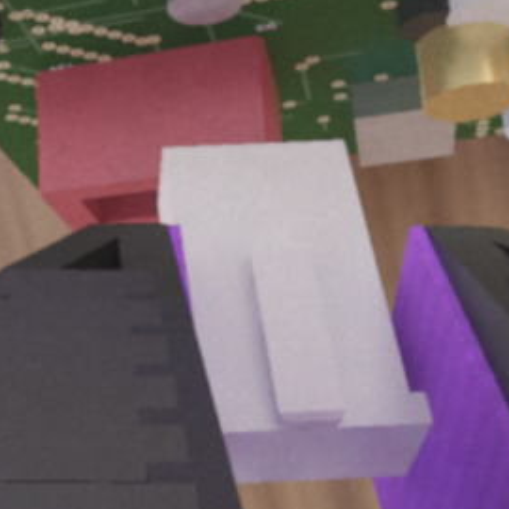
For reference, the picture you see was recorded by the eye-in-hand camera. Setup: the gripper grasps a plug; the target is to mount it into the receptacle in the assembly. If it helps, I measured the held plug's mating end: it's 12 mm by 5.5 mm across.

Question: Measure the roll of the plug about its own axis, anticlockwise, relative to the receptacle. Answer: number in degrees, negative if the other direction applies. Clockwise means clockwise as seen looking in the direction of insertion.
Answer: -17
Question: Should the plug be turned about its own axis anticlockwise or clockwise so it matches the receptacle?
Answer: Anticlockwise
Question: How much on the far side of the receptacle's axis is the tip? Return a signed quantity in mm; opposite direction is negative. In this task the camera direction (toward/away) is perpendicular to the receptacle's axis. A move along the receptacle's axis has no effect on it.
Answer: -10
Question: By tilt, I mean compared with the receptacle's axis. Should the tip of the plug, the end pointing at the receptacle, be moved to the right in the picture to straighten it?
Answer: Yes
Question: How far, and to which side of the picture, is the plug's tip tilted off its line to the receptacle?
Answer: 4° to the left
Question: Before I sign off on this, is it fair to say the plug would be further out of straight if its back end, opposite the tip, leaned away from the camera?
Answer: No
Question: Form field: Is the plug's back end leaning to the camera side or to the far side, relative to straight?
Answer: The back end leans 22° to the camera side.
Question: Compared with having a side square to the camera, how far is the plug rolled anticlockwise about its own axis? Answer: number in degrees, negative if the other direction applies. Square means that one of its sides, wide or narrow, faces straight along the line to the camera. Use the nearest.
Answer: -14
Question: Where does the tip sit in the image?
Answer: (247, 169)
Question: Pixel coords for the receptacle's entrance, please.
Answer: (166, 201)
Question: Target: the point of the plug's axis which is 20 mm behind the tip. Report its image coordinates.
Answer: (295, 421)
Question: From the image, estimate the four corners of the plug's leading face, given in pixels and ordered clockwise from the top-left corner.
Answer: (162, 144), (342, 137), (328, 193), (157, 200)
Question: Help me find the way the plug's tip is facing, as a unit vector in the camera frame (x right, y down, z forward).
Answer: [-0.04, -0.81, 0.59]
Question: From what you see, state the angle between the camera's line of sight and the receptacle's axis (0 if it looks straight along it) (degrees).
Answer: 70 deg
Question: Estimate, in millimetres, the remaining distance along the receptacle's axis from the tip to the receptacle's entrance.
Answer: 2 mm
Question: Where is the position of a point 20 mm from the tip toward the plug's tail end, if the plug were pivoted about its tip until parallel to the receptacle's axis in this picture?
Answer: (270, 462)
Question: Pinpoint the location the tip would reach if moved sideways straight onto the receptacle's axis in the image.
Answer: (168, 223)
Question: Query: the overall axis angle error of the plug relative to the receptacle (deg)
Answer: 22 deg
